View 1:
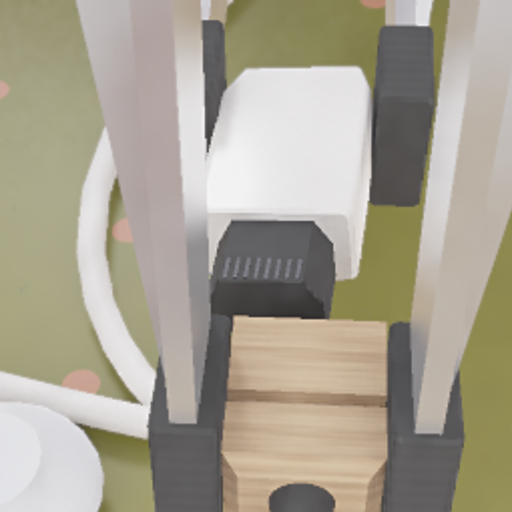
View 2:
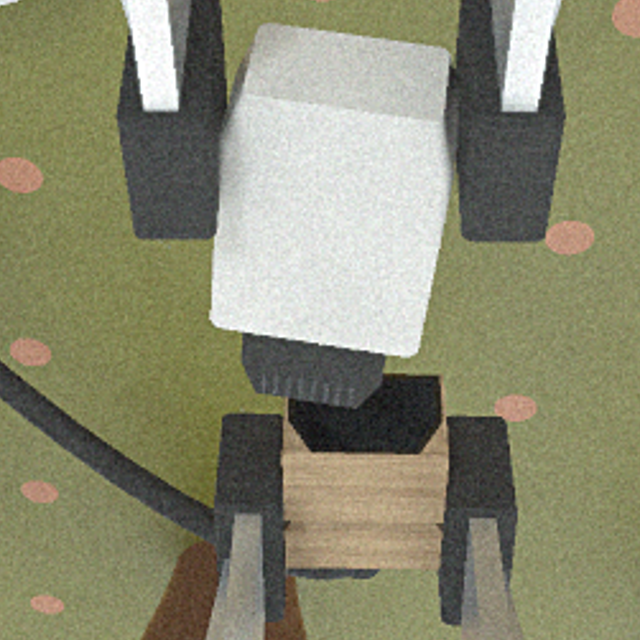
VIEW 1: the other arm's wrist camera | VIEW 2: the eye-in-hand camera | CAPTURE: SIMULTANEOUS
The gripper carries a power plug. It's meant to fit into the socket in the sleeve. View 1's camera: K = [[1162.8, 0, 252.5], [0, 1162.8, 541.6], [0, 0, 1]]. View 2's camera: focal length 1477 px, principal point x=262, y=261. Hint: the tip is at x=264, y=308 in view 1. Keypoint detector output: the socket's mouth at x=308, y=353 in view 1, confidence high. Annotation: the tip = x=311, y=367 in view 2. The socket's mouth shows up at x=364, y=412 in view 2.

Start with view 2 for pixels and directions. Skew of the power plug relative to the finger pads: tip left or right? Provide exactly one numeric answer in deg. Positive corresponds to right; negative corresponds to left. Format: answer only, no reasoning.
-5
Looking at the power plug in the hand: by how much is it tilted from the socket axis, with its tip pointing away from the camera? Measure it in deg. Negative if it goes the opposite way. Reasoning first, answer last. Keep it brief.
If it were straight, the power plug would be seen about 42° from end-on
It's seen about 39° from end-on
Its rear end leans 42 - 39 = 3° towards the camera, so its tip points away from the camera
=> 3
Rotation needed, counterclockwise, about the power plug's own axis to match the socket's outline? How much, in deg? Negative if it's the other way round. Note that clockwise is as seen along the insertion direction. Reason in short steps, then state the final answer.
Across its tip, its midline runs from x=242, y=356 to x=382, y=378
Matched to the socket, that would run from x=241, y=362 to x=382, y=372
So it's rolled about 7° clockwise
=> 7
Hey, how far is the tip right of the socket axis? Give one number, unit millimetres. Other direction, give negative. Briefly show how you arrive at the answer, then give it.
Tip at x=311, y=367, socket at x=364, y=412
Gap along the axis ≈ 7.8 mm
Pushed straight in, it lands at x=312, y=412
Its miss has a component of 52.6 px left
Scale that way ≈ 8.61 px/mm
Offset = 52.6 / 8.61 = 6.1 mm
=> -6.1
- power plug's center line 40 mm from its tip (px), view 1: x=301, y=112
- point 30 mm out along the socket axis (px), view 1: x=315, y=199
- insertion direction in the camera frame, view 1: [-0.06, 0.82, -0.56]
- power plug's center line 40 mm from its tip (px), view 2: x=345, y=97
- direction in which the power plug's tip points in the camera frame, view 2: [-0.05, 0.68, 0.73]
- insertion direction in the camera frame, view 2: [0.03, 0.72, 0.69]
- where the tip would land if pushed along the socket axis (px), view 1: x=261, y=351
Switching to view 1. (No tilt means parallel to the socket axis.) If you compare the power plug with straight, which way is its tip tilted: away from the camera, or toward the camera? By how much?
Away from the camera, 3 degrees
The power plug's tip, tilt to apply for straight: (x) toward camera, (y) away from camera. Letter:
x
